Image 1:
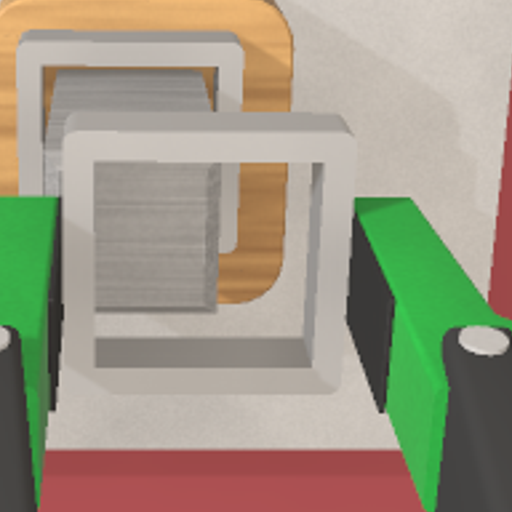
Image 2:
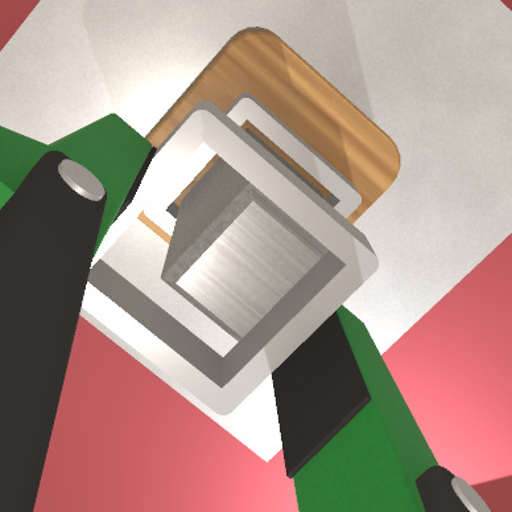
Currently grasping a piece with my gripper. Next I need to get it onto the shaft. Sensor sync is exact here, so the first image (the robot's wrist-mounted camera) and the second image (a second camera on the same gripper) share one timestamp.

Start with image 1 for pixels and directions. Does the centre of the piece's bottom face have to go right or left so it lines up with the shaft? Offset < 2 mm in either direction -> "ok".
left

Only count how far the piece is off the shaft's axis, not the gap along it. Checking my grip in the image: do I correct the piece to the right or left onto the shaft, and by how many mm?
Left, 9.0 mm

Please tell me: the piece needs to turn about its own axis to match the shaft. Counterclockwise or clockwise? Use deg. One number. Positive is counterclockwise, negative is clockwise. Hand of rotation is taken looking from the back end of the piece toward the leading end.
0

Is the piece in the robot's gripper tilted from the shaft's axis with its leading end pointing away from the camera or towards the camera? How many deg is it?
0 deg
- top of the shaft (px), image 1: (132, 239)
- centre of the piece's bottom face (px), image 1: (201, 241)
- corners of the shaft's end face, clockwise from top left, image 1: (58, 170), (207, 171), (203, 306), (59, 305)
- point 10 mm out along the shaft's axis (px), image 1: (133, 272)
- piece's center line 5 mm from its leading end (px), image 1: (204, 257)
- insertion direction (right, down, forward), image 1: [-0.01, -0.29, 0.96]
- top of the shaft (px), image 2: (257, 279)
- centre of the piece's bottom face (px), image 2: (215, 248)
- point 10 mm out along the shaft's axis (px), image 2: (259, 310)
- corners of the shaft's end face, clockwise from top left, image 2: (253, 200), (340, 275), (261, 353), (175, 283)
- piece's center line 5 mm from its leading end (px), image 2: (213, 261)
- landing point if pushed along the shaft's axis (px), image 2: (215, 245)
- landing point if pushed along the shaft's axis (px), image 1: (201, 238)
